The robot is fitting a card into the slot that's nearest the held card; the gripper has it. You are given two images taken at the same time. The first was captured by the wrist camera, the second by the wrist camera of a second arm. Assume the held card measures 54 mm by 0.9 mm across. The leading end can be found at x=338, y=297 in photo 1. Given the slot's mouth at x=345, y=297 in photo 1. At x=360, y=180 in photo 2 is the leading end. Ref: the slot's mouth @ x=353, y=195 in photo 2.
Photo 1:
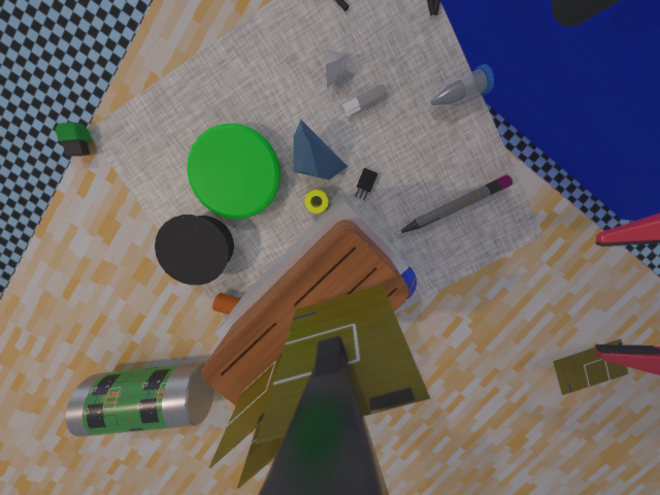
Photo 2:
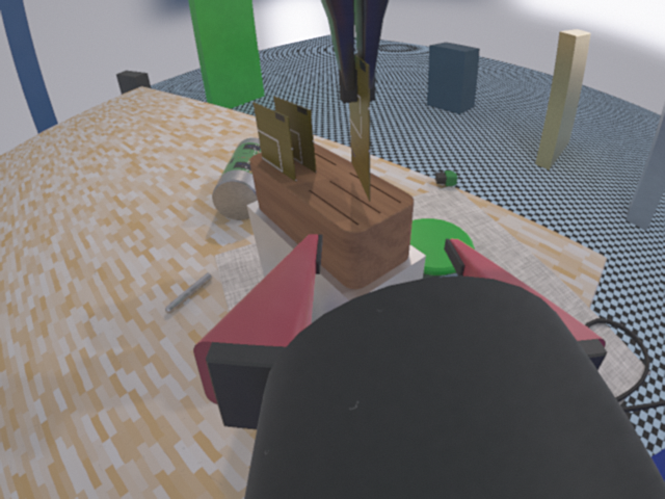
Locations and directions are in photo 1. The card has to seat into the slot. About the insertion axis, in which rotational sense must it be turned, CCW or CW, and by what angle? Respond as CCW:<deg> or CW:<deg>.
CCW:28

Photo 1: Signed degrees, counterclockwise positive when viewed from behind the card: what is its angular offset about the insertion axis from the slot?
-28

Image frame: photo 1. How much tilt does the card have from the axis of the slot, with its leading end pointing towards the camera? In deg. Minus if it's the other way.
0

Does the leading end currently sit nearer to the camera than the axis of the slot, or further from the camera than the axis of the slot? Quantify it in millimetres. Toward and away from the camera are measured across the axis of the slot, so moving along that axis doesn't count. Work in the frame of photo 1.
4.6 mm nearer

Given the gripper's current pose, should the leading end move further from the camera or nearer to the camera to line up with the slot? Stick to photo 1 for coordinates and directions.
further
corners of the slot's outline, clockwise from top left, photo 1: x=314, y=323, x=374, y=268, x=376, y=269, x=316, y=325
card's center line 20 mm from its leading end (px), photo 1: x=339, y=313
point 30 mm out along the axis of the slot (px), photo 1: x=346, y=321
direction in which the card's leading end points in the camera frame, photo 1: [0.00, -0.21, 0.98]
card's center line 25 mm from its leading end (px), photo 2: x=359, y=147
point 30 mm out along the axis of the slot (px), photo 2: x=352, y=157
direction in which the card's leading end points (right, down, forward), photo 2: [0.06, 0.75, 0.65]
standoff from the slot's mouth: 10.1 mm
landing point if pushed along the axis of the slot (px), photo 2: x=360, y=192
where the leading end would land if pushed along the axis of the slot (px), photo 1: x=338, y=290

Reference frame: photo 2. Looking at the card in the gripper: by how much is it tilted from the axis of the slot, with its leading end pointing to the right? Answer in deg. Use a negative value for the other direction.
0
